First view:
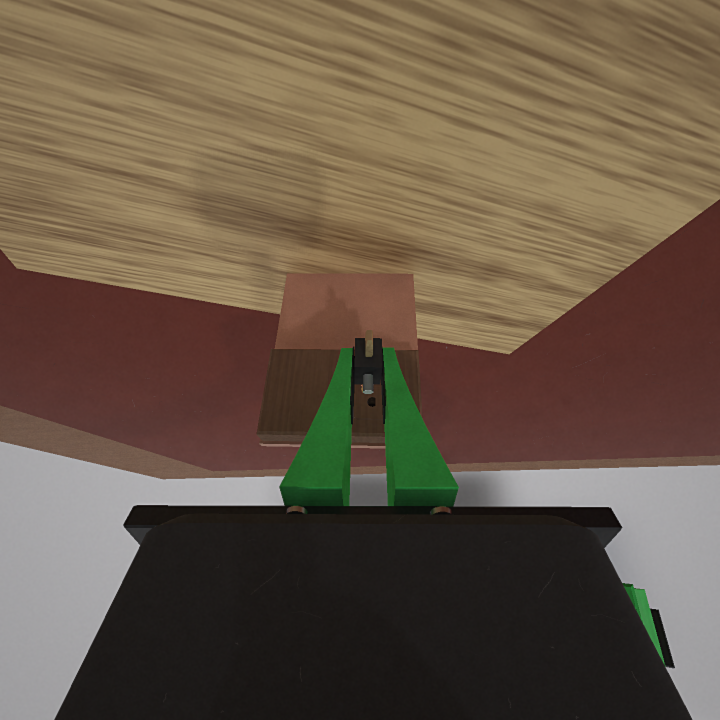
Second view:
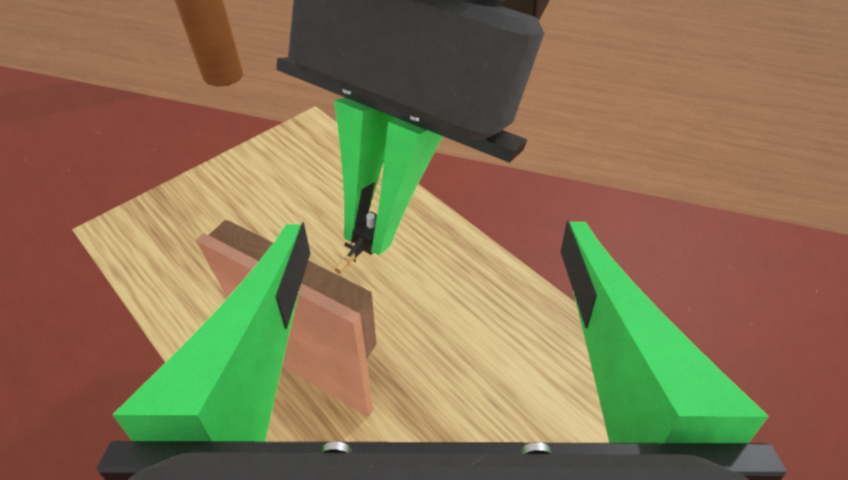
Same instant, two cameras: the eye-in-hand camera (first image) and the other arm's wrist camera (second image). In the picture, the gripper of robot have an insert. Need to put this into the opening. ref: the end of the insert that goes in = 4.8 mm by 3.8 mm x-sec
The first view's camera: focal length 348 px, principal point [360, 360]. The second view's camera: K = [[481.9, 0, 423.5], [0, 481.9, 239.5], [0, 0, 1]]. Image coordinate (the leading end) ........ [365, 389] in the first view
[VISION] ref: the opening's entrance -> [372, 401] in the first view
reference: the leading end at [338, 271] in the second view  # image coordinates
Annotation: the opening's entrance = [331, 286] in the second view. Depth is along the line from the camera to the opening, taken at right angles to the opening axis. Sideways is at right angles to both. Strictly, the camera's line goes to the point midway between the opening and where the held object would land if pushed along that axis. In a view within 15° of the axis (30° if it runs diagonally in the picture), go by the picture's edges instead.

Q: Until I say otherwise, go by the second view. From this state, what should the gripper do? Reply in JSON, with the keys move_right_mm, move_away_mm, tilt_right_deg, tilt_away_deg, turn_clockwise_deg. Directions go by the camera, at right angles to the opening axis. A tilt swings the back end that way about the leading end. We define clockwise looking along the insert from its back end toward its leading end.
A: {"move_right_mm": 1.9, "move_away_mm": -3.7, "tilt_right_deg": -2, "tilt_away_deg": 1, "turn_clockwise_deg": 1}
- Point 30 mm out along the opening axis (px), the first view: [372, 377]
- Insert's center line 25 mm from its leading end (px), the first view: [367, 366]
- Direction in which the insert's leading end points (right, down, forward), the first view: [-0.01, 0.47, 0.88]
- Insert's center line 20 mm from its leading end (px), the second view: [361, 245]
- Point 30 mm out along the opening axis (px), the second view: [364, 244]
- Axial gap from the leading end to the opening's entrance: 10.5 mm
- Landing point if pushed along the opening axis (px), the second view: [326, 286]
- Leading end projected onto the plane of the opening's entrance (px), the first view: [366, 397]
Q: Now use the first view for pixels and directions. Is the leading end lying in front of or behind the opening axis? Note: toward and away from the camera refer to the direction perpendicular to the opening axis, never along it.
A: Behind
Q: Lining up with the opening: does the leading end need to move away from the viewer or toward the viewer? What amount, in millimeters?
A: 2.6 mm toward
